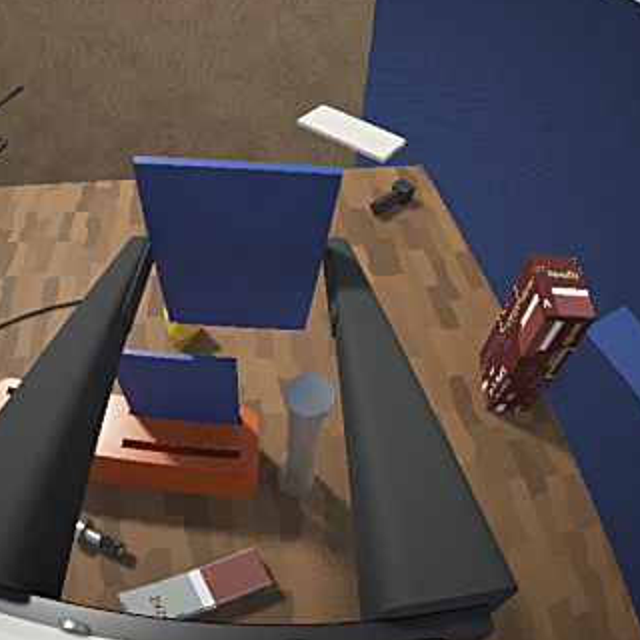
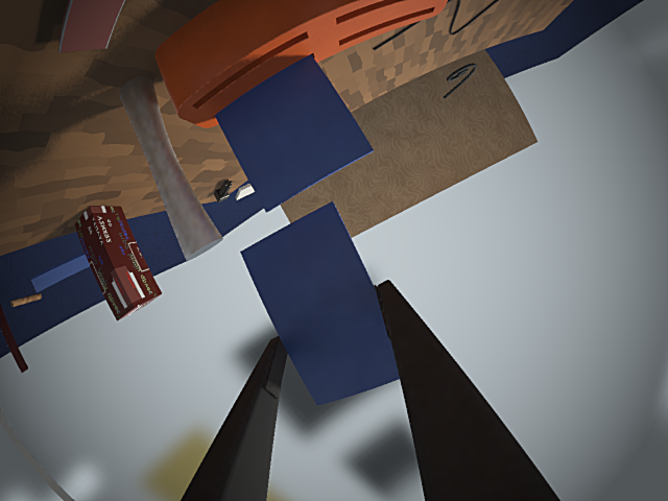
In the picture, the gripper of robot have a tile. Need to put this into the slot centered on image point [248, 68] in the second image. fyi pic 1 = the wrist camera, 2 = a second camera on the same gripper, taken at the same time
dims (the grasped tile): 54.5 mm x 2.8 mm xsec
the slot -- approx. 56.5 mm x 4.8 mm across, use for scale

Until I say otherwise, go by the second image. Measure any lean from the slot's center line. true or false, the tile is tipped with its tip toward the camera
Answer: false
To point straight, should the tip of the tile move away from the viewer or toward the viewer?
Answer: toward
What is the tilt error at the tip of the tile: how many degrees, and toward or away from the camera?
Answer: 10° away from the camera
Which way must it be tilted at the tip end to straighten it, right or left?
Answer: left
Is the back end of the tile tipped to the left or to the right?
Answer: left
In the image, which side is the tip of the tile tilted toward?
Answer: Right
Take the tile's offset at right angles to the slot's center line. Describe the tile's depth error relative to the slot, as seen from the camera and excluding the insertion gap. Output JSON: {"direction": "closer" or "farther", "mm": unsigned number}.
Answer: {"direction": "farther", "mm": 34.5}
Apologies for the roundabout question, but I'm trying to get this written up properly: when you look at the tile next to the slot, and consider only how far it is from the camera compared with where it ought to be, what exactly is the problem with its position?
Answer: It's too far from the camera
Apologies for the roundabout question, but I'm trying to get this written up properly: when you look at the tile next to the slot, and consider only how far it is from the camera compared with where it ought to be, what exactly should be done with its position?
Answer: Move it closer to the camera
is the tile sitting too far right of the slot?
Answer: no
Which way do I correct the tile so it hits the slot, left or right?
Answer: right
